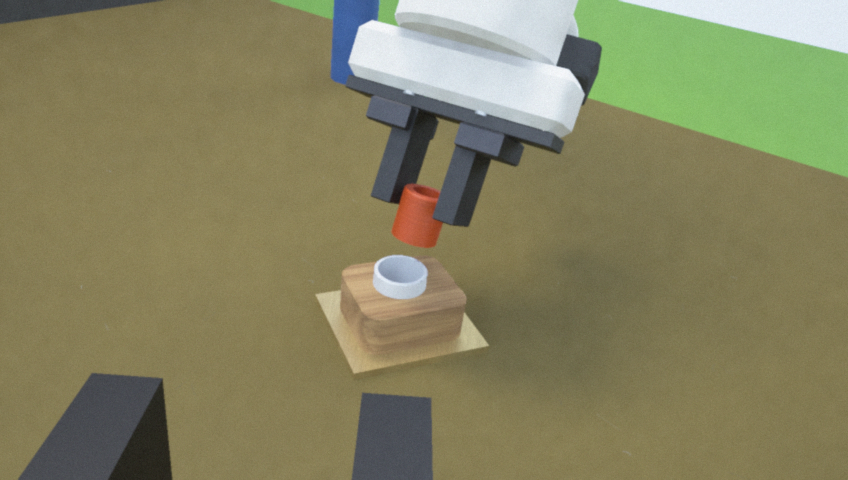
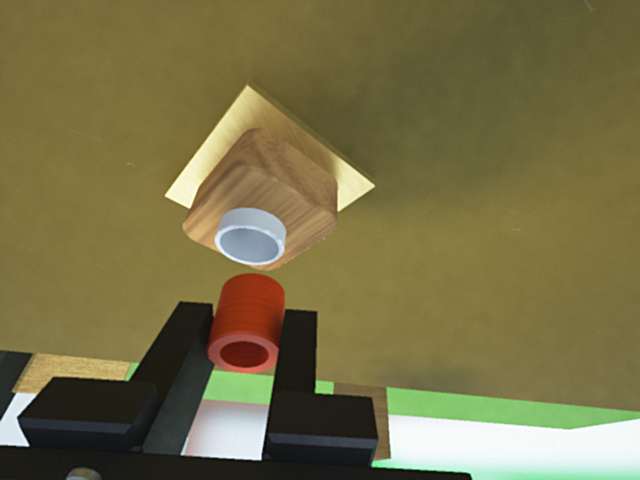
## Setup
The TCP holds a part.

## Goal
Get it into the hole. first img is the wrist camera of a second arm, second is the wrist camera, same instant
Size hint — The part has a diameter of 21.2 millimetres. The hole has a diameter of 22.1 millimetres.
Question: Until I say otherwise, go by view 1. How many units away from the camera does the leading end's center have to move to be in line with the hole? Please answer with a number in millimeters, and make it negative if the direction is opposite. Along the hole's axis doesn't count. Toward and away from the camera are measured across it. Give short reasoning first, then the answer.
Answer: View 1: leading end at (413, 237), hole at (401, 269)
View 2: leading end at (253, 295), hole at (249, 246)
Let g be the gap along the axis, d the offset away from view 1's camera, and s the offset to the right in view 1
s ≈ 4.2 mm
In view 1 it looks 15.1 mm out along the axis: 0.83 g + 0.55 d = 15.1
In view 2 it looks 15.7 mm out along the axis: 0.83 g - 0.44 d - 0.35 s = 15.7
Solving: g = 19.6 mm, d = -2.1 mm
=> 2.1

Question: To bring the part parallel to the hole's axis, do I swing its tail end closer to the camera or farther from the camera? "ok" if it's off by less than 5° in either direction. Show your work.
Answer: Leading end at (413, 237)
20 mm back along its center line: (426, 196)
If it were straight, that would be at (418, 198)
The difference has a component of 4.0 px farther from the camera
At about 1.05 px/mm, that's 4.0 / 1.05 = 3.8 mm
Its tail end leans asin(3.8 / 20) = 11° that way, so its leading end points closer to the camera
=> closer

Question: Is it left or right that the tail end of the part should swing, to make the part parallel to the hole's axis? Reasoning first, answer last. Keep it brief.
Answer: Leading end at (413, 237)
20 mm back along its center line: (426, 196)
If it were straight, that would be at (418, 198)
The difference has a component of 7.8 px right
At about 2.27 px/mm, that's 7.8 / 2.27 = 3.4 mm
Its tail end leans asin(3.4 / 20) = 10° that way, so its leading end points left
=> left
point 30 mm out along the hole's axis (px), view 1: (407, 214)
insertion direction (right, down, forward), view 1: [-0.10, 0.85, 0.52]
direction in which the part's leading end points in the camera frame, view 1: [-0.28, 0.90, 0.34]
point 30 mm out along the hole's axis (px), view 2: (232, 323)
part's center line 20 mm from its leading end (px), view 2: (245, 348)
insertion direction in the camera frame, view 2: [0.05, -0.80, 0.60]
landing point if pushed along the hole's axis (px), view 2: (262, 247)
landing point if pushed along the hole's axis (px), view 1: (409, 273)

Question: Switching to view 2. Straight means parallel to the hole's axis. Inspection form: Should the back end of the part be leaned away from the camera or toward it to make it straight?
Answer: The back end should be leaned 15° away from the camera.

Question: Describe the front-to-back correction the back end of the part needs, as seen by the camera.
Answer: Leaning away from the camera

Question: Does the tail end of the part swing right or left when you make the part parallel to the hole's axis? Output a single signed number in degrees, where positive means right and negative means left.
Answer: -1

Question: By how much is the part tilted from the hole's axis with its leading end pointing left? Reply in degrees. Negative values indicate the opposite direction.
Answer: 1
